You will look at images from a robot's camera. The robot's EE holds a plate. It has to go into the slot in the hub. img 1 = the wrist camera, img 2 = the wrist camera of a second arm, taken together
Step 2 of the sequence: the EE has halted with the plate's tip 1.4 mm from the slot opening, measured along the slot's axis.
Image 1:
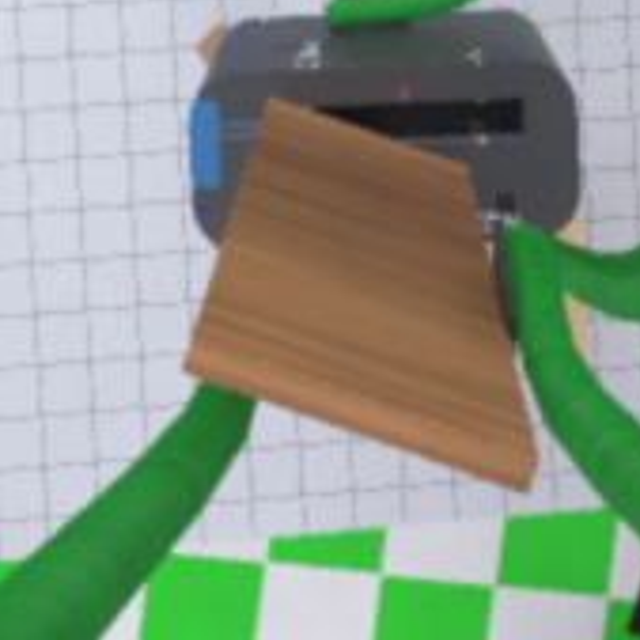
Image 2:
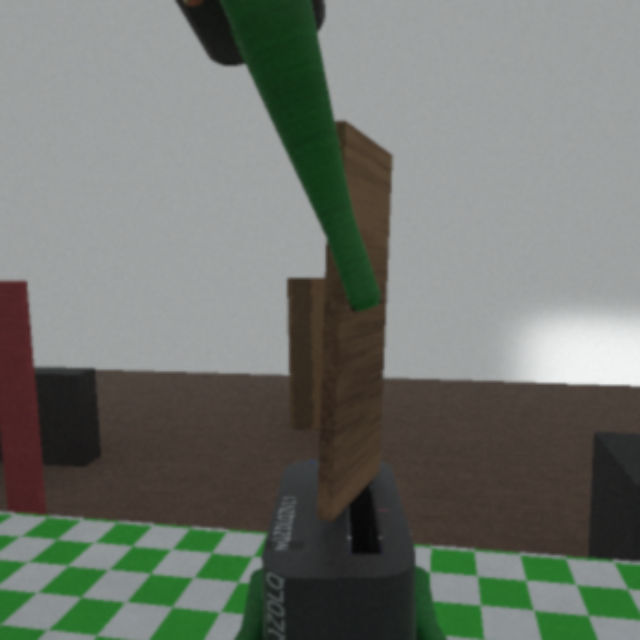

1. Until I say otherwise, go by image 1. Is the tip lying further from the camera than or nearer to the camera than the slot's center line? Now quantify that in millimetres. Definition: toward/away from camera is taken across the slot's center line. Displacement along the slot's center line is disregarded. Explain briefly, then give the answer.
Image 1: tip at (364, 140), slot at (413, 122)
Image 2: tip at (351, 493), slot at (362, 513)
Let g be the gap along the axis, d the offset away from image 1's camera, and s the offset to the right in image 1
s ≈ -8.2 mm
In image 1 it looks 1.9 mm out along the axis: 0.32 g + 0.95 d + 0.06 s = 1.9
In image 2 it looks 4.5 mm out along the axis: 0.92 g - 0.02 d - 0.4 s = 4.5
Solving: g = 1.4 mm, d = 2.1 mm
Answer: further, 2.1 mm
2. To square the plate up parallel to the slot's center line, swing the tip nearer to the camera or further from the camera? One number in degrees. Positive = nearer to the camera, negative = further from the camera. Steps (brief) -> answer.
If it were straight, the plate would be seen about 19° from end-on
It's seen about 17° from end-on
Its rear end leans 19 - 17 = 2° nearer to the camera, so its tip points further from the camera
Answer: 2
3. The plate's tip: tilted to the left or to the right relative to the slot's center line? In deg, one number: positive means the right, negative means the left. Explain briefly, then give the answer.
Tip at (364, 140)
50 mm back along its center line: (362, 266)
If it were straight, that would be at (364, 285)
The difference has a component of 1.3 px to the left
At about 8.23 px/mm, that's 1.3 / 8.23 = 0.2 mm
Its rear end leans asin(0.2 / 50) = 0° that way
Answer: 0
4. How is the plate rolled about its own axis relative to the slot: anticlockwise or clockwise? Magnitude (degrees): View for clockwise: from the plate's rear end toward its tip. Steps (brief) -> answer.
Across its tip, its midline runs from (266, 106) to (463, 175)
Matched to the slot, that would run from (260, 145) to (468, 136)
So it's rolled about 22° clockwise
Answer: clockwise, 22°
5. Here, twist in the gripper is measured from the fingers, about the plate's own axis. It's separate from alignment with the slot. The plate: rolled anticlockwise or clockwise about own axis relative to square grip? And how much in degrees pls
clockwise, 22°
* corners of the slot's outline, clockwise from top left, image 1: (302, 110), (523, 100), (524, 135), (303, 145)
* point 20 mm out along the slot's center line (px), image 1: (418, 168)
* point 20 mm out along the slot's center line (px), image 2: (361, 426)
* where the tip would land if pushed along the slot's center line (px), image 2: (351, 498)
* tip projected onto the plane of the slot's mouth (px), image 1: (364, 137)
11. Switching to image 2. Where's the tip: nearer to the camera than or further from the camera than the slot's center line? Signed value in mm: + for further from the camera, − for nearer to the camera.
8.1
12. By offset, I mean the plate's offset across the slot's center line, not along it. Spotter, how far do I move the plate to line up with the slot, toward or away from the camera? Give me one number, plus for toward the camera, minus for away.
+8.1 mm
